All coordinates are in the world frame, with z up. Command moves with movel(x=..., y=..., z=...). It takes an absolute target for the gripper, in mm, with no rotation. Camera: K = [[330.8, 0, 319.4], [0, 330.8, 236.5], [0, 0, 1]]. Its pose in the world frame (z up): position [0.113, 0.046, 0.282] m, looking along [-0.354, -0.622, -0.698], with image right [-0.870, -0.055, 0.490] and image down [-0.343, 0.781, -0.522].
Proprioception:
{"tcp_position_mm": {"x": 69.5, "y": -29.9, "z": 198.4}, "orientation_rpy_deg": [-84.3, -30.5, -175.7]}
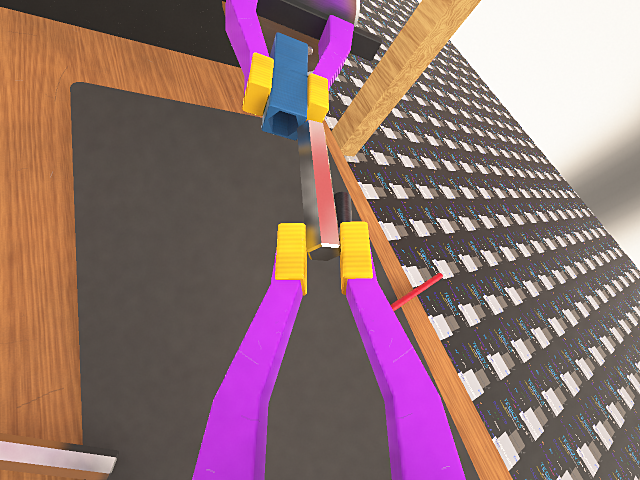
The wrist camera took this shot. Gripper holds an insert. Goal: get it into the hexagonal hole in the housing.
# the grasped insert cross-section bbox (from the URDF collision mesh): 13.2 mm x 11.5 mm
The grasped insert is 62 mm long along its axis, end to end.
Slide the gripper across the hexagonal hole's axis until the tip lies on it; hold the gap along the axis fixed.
movel(x=81.2, y=-28.7, z=195.3)
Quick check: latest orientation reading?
[-84.3, -30.5, -175.7]
